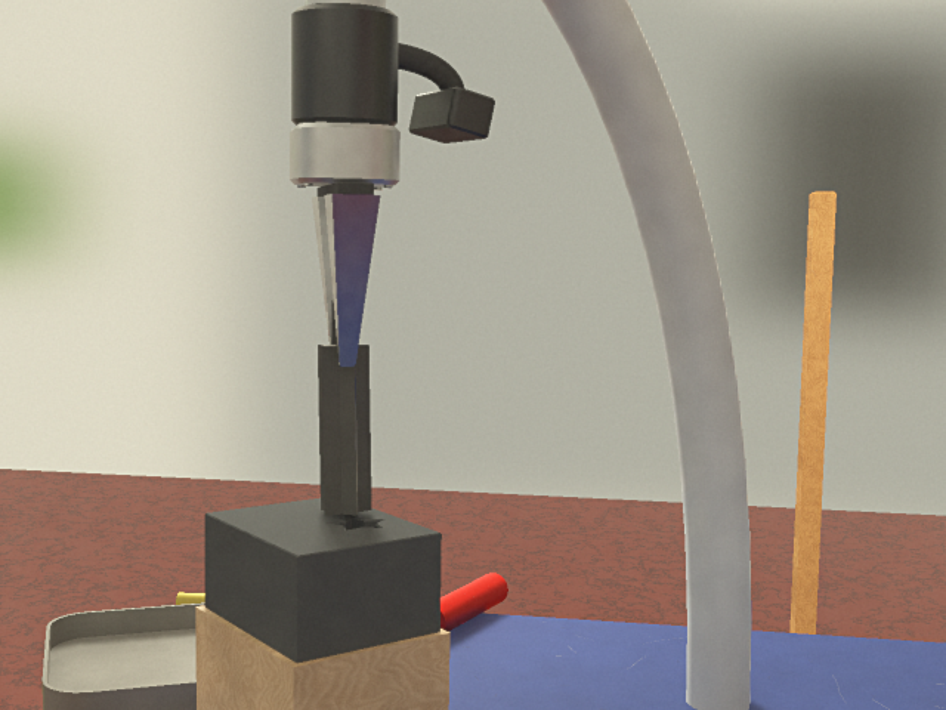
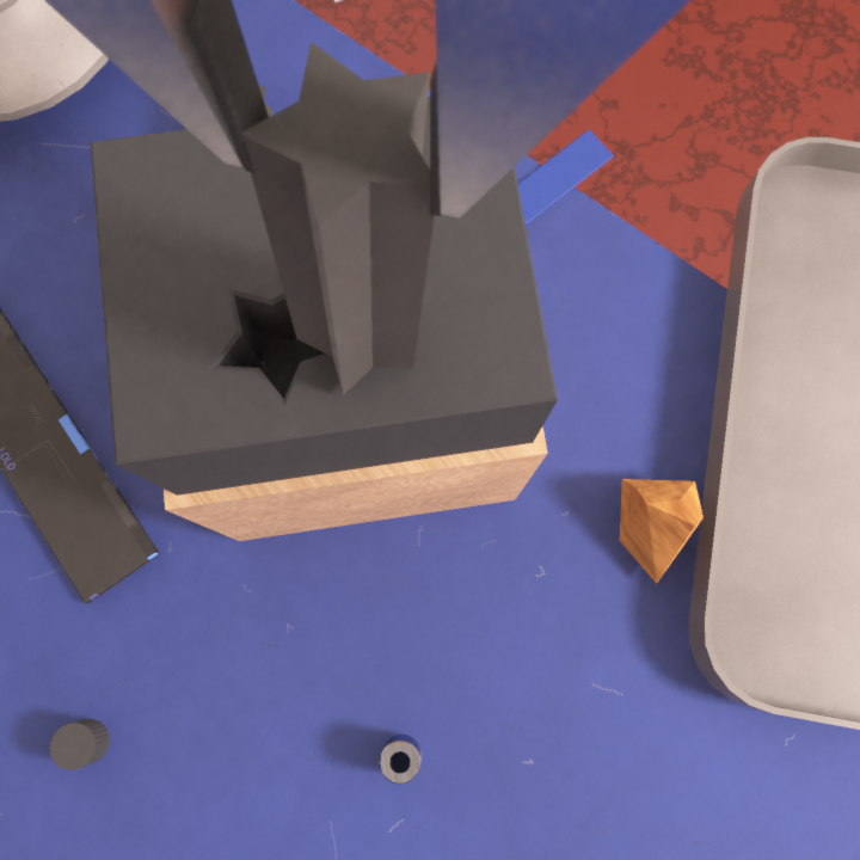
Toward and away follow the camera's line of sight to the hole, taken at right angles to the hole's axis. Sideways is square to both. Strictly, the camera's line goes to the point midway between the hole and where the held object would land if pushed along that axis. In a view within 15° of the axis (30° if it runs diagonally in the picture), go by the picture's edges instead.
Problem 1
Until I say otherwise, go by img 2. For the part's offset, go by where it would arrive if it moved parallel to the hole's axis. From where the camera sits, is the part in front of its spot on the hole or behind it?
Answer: in front
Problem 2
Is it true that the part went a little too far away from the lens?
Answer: No
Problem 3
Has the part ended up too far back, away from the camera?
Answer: No
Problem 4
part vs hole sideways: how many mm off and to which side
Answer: 19.1 mm, right
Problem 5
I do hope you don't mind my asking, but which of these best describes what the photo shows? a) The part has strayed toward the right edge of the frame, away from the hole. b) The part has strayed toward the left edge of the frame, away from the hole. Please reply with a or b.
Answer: a
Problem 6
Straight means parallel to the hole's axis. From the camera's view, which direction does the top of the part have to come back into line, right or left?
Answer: Left
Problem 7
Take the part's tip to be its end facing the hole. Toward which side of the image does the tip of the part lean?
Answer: Left
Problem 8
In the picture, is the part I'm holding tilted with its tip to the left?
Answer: Yes
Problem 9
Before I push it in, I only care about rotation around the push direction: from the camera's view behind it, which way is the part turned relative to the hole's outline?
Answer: Clockwise
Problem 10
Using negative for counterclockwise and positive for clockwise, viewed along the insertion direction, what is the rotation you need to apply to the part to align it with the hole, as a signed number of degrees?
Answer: -23°
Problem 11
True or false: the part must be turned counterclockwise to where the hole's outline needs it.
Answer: True
